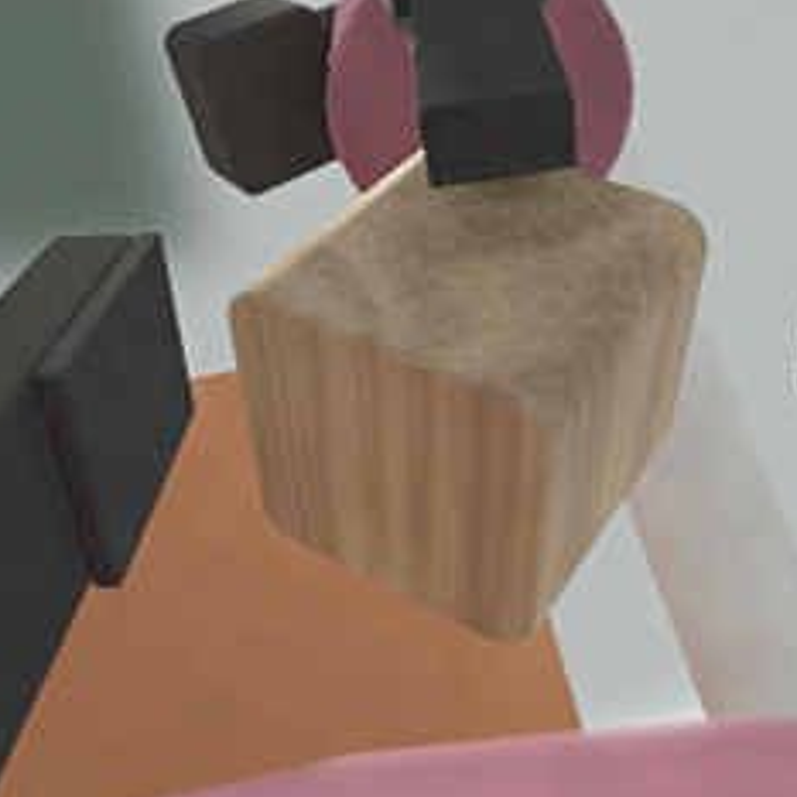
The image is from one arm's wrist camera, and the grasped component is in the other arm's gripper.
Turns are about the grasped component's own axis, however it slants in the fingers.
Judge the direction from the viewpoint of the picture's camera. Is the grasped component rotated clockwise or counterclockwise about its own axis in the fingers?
Clockwise
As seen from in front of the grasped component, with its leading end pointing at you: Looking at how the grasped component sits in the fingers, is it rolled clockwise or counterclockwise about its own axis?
Clockwise
